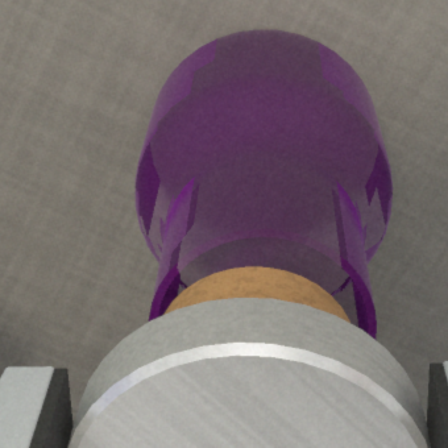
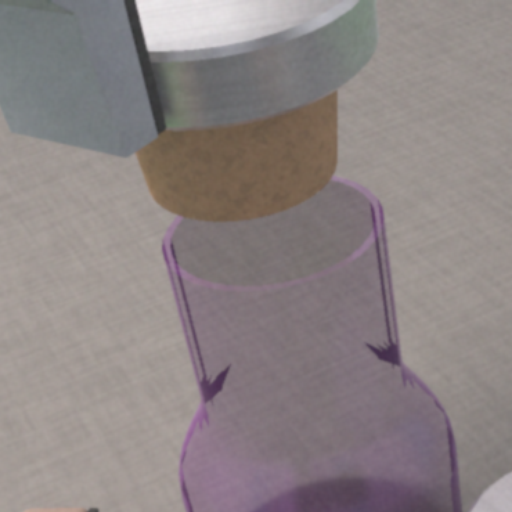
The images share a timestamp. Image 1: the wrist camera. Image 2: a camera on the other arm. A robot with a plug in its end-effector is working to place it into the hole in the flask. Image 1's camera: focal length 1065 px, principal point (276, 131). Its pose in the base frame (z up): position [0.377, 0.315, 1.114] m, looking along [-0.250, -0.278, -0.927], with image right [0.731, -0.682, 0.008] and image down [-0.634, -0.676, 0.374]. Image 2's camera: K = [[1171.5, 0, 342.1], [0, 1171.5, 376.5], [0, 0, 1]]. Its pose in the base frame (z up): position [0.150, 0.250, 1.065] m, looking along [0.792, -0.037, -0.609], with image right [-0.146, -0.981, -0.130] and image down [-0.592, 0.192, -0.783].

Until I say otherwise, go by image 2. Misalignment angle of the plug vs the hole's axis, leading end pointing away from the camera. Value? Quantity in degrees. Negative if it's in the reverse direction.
3
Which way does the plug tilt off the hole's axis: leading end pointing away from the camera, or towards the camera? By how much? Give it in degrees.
Away, 3°
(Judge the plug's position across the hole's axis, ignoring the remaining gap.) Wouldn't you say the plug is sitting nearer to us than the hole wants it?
No
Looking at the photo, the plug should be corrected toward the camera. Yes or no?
Yes
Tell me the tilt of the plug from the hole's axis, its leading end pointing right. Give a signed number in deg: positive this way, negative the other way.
-1
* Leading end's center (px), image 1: (255, 352)
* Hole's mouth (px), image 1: (262, 331)
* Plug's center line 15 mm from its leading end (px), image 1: (252, 421)
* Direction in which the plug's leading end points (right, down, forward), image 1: [0.01, -0.42, 0.91]
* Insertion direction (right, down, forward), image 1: [-0.01, -0.37, 0.93]
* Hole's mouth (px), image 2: (272, 227)
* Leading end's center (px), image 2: (242, 169)
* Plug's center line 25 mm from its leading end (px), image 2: (215, 14)
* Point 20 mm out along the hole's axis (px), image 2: (250, 112)
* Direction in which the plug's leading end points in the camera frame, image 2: [0.10, 0.76, 0.64]
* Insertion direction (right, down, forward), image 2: [0.13, 0.78, 0.61]
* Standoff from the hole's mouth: 0.010 m
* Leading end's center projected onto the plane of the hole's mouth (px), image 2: (254, 227)
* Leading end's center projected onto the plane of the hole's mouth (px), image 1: (256, 314)
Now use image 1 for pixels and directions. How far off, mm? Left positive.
1 mm
